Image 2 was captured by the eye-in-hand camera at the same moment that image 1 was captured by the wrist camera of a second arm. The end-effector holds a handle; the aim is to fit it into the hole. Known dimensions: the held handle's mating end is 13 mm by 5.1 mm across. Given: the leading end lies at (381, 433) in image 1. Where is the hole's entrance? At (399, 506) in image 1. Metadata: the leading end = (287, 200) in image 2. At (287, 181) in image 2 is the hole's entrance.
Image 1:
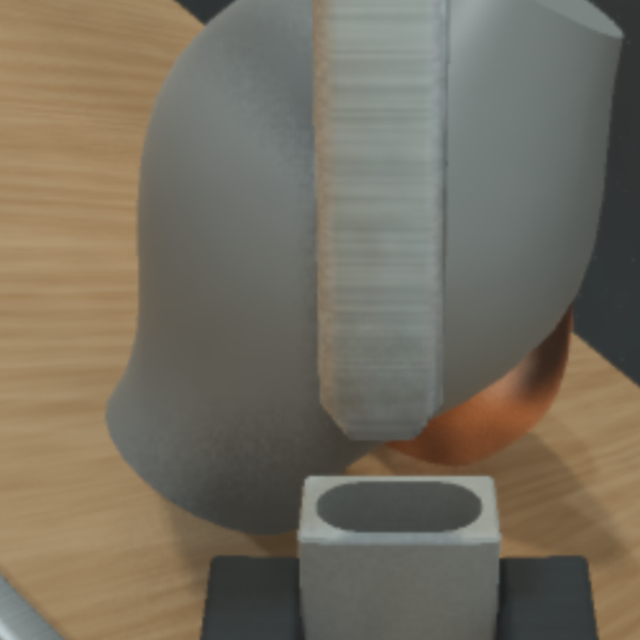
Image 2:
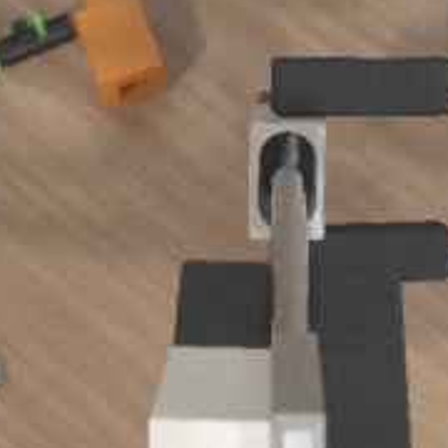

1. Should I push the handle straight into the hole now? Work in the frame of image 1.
Yes. It's lined up and straight, so push it straight in.
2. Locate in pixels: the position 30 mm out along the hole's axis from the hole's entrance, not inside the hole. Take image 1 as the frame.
(399, 253)
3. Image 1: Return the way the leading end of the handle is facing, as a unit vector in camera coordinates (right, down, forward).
[0.00, 0.96, 0.29]
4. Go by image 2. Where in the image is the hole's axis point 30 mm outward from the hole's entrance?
(287, 210)
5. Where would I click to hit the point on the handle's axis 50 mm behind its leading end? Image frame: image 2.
(289, 259)
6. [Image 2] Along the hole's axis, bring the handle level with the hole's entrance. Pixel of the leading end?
(287, 191)
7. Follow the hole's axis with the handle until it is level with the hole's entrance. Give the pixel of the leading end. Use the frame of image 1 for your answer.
(382, 506)
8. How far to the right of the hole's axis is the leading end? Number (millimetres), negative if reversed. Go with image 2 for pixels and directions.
0.0
